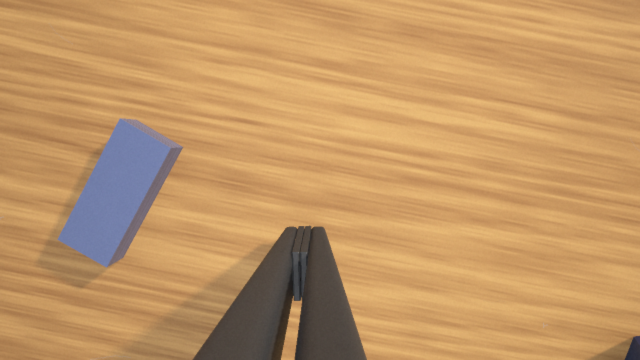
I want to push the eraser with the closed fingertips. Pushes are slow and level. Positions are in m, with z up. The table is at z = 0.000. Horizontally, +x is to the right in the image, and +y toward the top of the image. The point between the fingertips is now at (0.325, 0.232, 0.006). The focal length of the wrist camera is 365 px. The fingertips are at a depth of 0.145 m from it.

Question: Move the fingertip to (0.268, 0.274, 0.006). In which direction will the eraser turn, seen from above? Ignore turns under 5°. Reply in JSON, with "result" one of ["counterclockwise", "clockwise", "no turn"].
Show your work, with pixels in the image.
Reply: The push goes from (305, 246) to (158, 140).
In the image, it goes mostly left.
The center of mass is at (121, 192).
The push's line passes above the center of mass.
Pushing left, above the center of mass, turns it counterclockwise.
Answer: {"result": "counterclockwise"}

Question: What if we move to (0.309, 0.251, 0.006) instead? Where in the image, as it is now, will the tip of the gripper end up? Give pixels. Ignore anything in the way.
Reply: (265, 199)
